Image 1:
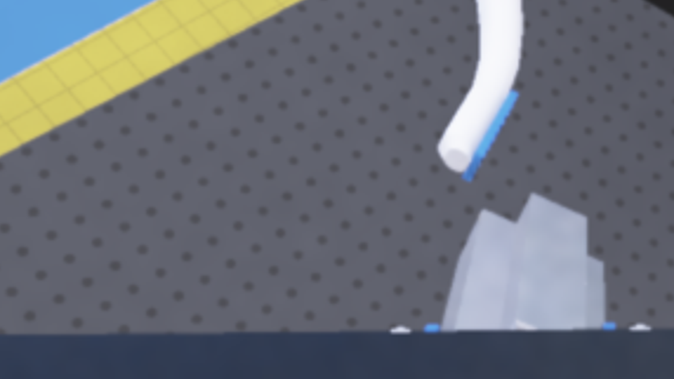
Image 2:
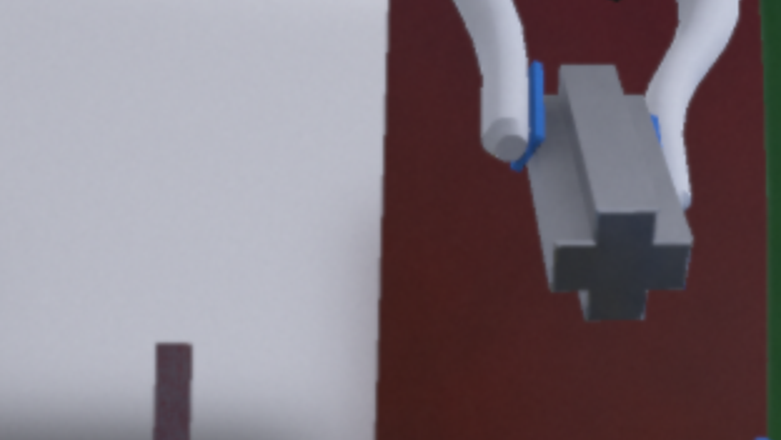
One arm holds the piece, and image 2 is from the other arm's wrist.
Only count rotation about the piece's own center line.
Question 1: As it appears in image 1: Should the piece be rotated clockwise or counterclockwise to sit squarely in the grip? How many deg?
Counterclockwise, 26 degrees
